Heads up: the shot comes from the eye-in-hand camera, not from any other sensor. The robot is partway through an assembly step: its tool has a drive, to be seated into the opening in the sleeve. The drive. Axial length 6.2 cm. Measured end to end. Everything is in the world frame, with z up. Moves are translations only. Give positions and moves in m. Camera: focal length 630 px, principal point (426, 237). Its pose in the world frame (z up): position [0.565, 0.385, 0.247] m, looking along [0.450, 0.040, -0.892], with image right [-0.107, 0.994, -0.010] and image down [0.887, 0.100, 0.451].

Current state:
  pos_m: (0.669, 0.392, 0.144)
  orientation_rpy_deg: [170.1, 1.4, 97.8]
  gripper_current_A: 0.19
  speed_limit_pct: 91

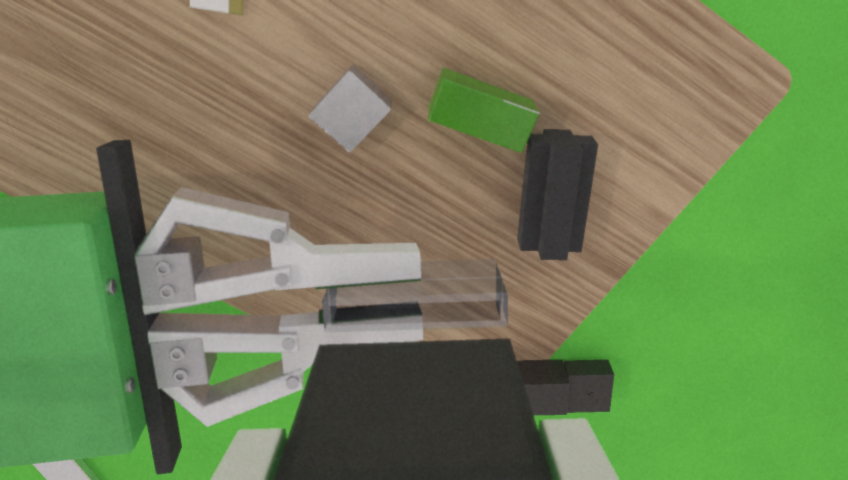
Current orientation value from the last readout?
[170.1, 1.4, 97.8]

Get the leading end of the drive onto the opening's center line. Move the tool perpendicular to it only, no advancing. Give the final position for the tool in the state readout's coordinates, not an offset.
(0.669, 0.392, 0.144)
